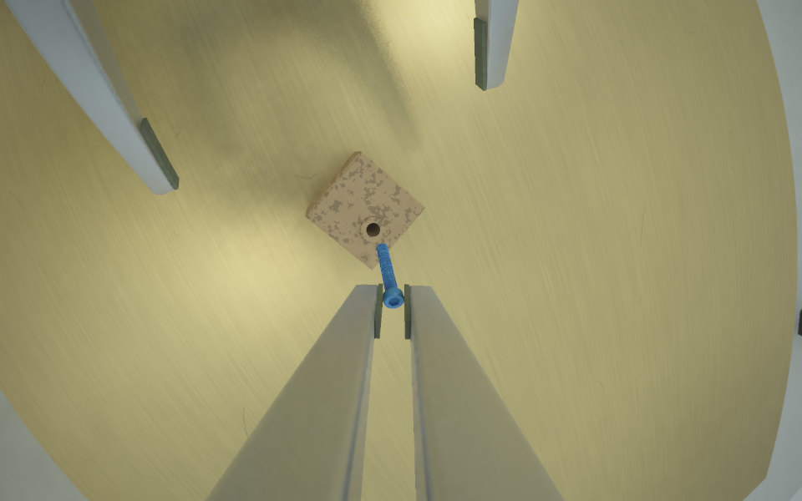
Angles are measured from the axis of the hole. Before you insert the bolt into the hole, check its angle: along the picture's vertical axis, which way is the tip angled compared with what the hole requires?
Up

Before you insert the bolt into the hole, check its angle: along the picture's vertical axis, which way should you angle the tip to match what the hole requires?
Down

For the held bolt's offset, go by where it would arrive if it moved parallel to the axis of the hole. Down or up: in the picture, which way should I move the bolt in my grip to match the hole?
up

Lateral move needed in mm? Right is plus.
-1.4 mm
